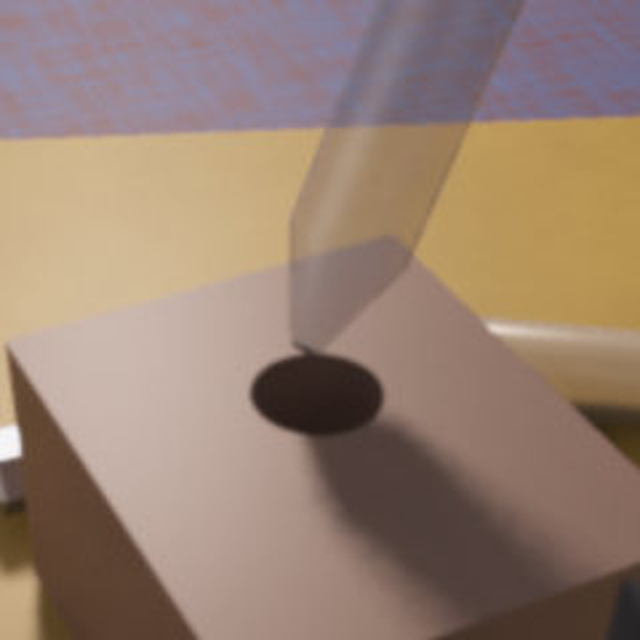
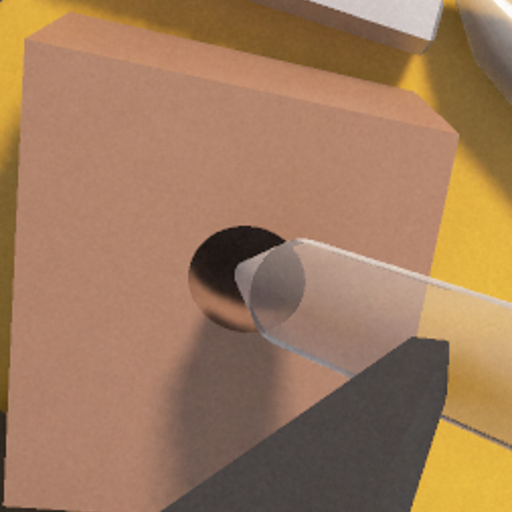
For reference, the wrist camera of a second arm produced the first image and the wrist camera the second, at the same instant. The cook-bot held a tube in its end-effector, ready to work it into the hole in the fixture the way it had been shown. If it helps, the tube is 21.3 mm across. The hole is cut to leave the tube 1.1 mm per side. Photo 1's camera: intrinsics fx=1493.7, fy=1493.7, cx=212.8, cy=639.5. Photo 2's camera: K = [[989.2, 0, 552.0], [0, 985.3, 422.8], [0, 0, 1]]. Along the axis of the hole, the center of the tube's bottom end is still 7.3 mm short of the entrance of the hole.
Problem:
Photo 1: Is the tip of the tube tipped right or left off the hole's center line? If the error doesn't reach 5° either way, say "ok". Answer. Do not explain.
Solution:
left
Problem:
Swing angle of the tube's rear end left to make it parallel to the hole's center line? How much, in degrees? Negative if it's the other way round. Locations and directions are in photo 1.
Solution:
20
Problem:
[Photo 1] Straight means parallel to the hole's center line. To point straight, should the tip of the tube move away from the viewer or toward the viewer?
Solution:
away
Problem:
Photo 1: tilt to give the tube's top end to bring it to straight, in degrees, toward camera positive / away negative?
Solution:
+23°
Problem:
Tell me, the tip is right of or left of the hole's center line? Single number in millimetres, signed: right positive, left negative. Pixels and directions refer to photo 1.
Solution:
-2.6
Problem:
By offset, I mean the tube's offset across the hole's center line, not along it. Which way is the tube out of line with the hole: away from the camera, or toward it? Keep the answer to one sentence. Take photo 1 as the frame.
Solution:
It is out of line away from the camera.
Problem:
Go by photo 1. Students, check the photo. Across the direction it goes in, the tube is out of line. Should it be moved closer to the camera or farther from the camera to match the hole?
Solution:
Closer
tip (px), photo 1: [304, 348]
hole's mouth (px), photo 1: [317, 393]
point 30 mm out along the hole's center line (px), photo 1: [325, 242]
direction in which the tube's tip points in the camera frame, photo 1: [-0.36, 0.84, 0.40]
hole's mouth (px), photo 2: [247, 280]
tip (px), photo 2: [246, 274]
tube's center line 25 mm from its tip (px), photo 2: [317, 301]
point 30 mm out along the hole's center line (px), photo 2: [250, 331]
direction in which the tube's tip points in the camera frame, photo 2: [-0.72, -0.30, 0.62]
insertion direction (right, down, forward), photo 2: [-0.28, -0.44, 0.85]
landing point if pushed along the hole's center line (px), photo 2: [245, 263]
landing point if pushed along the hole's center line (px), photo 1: [302, 383]
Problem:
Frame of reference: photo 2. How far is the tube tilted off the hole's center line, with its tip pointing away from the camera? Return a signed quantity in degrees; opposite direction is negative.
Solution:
4
